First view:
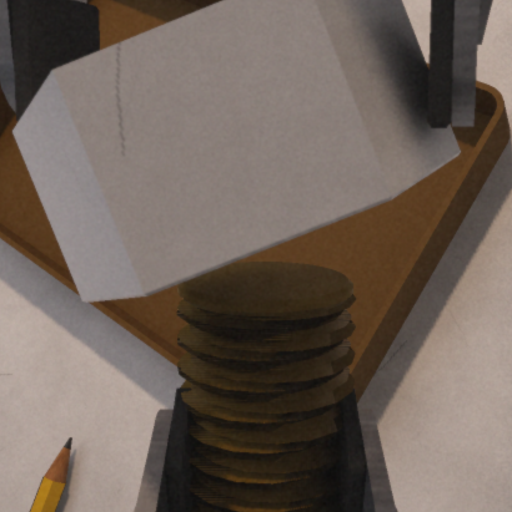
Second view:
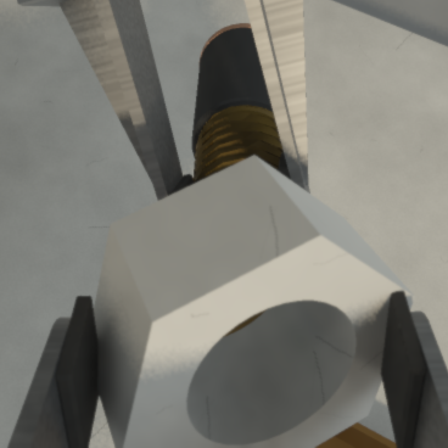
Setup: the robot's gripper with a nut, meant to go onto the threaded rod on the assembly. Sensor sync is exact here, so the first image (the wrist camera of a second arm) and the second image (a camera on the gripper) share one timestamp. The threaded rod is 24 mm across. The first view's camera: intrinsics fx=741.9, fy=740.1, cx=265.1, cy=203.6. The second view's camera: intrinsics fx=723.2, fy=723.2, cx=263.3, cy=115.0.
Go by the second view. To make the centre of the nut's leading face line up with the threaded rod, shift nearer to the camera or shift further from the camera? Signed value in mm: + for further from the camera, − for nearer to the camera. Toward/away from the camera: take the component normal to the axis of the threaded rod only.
14.8
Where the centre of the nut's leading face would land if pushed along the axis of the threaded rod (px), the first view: [270, 311]
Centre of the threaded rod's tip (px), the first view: [265, 278]
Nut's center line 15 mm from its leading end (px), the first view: [219, 101]
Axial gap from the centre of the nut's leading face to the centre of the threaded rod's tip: 9.2 mm
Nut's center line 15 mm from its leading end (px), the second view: [258, 346]
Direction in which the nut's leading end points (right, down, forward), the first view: [0.37, 0.93, 0.04]
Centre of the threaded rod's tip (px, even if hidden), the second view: [248, 307]
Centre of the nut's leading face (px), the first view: [270, 229]
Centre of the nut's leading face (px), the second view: [219, 279]
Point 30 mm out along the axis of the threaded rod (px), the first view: [265, 46]
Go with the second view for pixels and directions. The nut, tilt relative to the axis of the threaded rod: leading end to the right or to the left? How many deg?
22 deg left
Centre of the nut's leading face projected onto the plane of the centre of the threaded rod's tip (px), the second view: [220, 241]
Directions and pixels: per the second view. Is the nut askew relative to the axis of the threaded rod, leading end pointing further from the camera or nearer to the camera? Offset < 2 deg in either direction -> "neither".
neither
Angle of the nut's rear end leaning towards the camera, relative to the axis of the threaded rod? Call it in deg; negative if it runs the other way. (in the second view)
1
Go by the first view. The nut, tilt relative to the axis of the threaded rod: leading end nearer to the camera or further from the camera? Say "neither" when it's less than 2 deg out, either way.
Nearer
